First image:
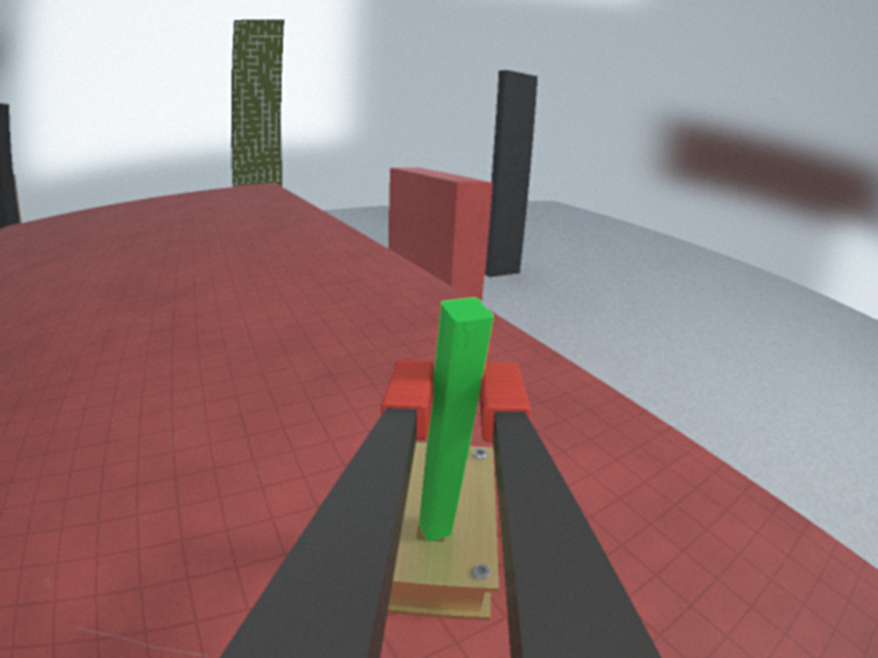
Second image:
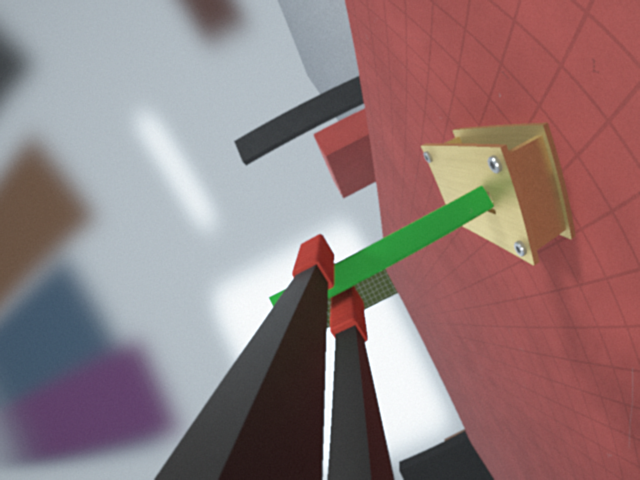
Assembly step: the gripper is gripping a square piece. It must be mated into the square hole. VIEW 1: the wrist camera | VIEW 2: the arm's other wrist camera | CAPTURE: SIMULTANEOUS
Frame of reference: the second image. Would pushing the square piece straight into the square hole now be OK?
Not yet. Tilt the square piece's back end 7° away from the viewer, pivoting on its tip. Twist it 26° clockwise, as seen from its back end. Shift the square piece 1.4 mm toward the bottom of the picture. Then guide it straight in.
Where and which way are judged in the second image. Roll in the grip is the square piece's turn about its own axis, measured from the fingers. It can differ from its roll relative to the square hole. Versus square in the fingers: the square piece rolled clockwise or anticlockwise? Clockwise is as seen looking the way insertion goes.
anticlockwise
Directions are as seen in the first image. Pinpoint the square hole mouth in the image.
x=431, y=530
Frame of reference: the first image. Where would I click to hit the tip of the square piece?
x=435, y=528
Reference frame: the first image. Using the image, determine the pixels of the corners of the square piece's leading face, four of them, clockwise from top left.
x=417, y=521, x=442, y=514, x=453, y=534, x=427, y=542
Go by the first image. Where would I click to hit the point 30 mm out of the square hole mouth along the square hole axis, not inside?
x=435, y=467
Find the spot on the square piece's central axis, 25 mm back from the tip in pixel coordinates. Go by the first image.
x=442, y=483
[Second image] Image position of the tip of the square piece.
x=483, y=199
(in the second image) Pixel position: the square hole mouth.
x=486, y=201
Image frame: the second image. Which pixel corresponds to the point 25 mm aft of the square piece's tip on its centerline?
x=430, y=228
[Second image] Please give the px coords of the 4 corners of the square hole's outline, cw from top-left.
x=476, y=188, x=489, y=192, x=496, y=215, x=484, y=210
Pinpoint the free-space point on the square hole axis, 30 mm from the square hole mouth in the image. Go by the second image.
x=419, y=238
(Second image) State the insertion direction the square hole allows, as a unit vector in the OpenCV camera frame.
[0.88, -0.46, -0.08]
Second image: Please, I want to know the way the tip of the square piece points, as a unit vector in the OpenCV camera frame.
[0.89, -0.45, 0.05]
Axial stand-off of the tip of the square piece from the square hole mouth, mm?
0.8 mm
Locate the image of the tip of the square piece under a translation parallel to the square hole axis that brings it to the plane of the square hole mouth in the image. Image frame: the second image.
x=484, y=198
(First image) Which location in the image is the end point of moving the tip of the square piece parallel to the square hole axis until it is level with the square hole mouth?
x=435, y=529
